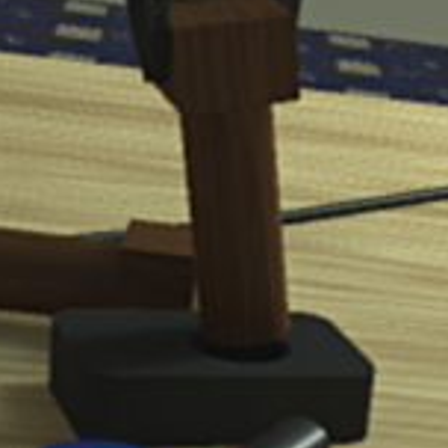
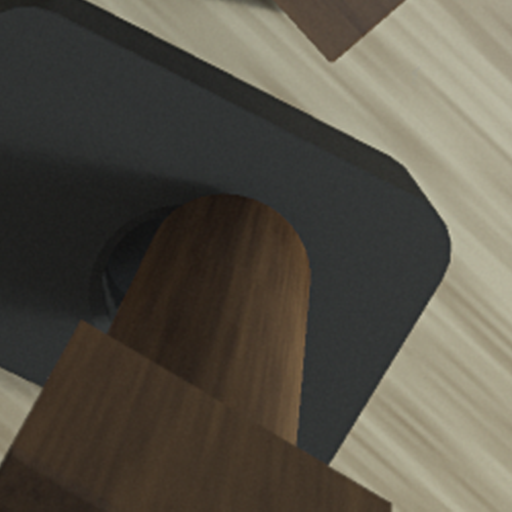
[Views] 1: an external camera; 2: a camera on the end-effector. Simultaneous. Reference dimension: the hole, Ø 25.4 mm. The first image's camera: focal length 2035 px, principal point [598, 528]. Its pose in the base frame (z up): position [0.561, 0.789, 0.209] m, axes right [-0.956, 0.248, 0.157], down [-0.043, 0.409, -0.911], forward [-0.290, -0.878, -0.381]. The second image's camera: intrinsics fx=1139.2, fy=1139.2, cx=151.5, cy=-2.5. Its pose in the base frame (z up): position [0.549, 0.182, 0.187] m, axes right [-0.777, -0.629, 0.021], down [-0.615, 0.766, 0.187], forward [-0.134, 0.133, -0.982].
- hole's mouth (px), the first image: [238, 345]
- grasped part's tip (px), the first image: [245, 328]
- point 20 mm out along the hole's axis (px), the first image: [245, 277]
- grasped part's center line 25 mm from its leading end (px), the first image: [238, 245]
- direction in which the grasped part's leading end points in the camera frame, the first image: [0.00, 0.87, 0.50]
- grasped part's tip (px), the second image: [227, 273]
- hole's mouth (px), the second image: [182, 293]
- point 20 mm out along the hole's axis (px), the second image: [189, 357]
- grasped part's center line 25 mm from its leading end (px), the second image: [208, 343]
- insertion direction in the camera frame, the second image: [-0.02, -0.19, 0.98]
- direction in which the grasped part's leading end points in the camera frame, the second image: [0.17, -0.14, 0.98]
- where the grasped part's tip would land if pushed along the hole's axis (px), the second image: [226, 266]
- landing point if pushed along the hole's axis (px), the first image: [244, 336]
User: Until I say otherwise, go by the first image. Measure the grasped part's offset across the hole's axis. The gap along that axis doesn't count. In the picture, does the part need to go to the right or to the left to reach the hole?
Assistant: It needs to go to the left.
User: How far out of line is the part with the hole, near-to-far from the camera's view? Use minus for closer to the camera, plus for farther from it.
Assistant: +8.0 mm
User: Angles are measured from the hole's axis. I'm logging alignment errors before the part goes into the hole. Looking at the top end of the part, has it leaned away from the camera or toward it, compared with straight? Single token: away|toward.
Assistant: toward
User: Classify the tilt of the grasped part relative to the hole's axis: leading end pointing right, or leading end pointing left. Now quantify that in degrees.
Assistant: 10° right
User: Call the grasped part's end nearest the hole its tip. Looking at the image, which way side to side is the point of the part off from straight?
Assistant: Right
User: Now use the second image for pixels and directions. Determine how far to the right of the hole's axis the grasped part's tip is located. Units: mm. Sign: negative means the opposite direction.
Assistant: 7.4
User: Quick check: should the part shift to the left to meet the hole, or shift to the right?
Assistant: It should shift to the left.
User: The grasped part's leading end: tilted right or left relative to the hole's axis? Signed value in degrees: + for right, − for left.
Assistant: 10
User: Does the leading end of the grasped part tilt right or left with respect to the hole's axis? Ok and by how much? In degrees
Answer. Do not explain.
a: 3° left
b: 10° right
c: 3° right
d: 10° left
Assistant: b
